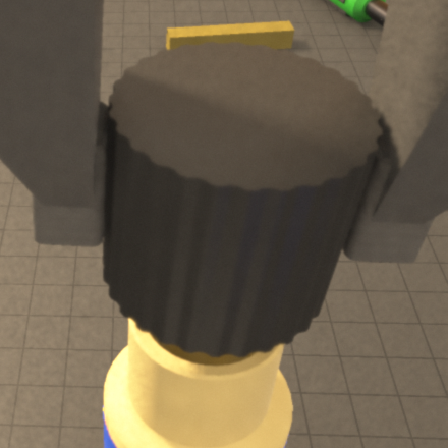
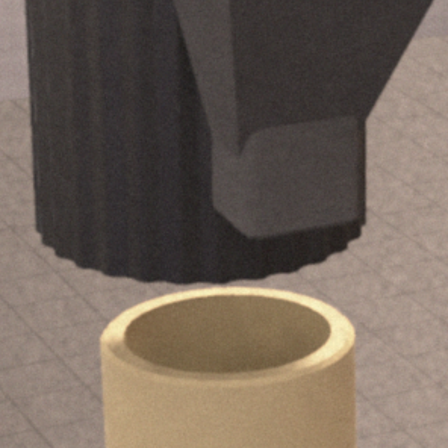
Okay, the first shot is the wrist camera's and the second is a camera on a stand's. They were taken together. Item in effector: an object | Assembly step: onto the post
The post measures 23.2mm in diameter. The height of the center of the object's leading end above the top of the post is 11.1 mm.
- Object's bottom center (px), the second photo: (201, 219)
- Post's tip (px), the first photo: (207, 314)
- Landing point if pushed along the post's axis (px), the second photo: (205, 334)
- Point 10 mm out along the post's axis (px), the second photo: (223, 229)
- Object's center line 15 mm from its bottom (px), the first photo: (228, 182)

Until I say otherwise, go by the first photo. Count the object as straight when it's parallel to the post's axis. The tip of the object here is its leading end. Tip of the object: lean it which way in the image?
Right

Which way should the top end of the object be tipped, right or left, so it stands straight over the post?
It should be tipped left.

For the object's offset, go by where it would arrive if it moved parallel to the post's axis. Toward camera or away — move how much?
2 mm away from the camera.

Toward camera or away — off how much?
2 mm toward the camera.
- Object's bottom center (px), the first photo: (211, 270)
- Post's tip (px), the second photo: (227, 332)
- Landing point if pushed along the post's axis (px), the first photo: (205, 324)
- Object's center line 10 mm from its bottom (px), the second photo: (198, 114)
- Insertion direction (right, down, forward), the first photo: [0.03, 0.73, 0.68]
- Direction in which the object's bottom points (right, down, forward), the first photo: [-0.01, 0.73, 0.69]

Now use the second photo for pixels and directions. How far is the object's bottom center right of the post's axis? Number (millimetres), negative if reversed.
-2
